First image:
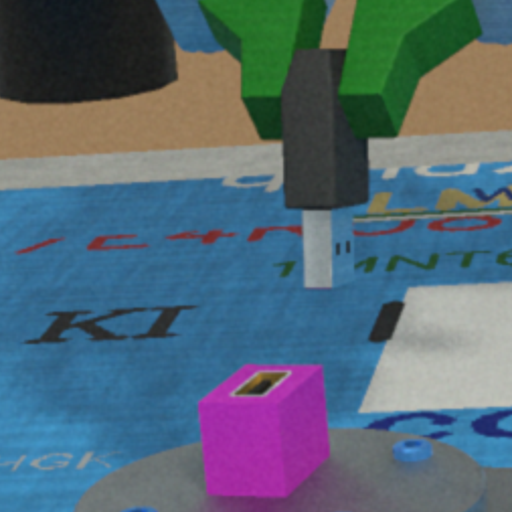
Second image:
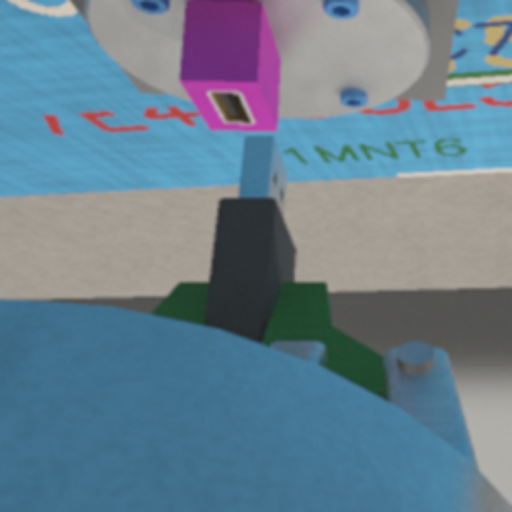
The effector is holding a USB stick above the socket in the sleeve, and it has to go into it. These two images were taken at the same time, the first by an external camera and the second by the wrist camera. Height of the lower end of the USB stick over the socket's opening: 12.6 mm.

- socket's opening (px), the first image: (261, 383)
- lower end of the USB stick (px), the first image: (329, 285)
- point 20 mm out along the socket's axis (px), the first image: (248, 255)
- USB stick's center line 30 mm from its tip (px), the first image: (324, 86)
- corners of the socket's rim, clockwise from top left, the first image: (232, 395), (260, 372), (289, 372), (261, 395)
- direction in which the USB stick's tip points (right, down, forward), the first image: [0.03, 0.99, 0.13]
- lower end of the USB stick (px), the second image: (267, 155)
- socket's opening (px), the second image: (232, 108)
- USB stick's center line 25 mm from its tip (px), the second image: (253, 304)
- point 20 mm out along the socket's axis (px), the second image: (225, 218)
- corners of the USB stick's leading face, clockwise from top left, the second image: (244, 134), (273, 134), (288, 174), (261, 174)
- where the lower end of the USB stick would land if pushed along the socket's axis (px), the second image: (271, 81)
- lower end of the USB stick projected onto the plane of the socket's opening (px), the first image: (336, 365)

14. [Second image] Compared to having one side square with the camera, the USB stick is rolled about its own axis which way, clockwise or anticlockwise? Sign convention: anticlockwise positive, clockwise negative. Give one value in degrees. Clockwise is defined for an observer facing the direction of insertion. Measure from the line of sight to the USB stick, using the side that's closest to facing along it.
14.3

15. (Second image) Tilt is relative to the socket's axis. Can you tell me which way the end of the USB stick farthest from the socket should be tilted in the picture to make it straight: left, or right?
Right

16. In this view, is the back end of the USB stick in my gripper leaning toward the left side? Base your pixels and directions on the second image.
Yes

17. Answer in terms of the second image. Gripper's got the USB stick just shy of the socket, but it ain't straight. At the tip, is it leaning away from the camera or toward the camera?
Away

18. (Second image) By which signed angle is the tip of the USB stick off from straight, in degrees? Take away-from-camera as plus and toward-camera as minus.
+9.9°

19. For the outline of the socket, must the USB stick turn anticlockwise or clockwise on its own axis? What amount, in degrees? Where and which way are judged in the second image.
clockwise, 2.3°

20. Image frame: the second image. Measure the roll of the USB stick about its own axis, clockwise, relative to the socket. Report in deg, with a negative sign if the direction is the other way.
-2.3

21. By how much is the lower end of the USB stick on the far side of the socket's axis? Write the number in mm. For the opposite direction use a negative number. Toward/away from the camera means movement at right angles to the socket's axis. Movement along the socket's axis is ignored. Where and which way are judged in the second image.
-12

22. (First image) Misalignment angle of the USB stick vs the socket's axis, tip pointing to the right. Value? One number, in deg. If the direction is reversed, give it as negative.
-3.6

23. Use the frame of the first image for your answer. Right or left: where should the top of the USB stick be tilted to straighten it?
left
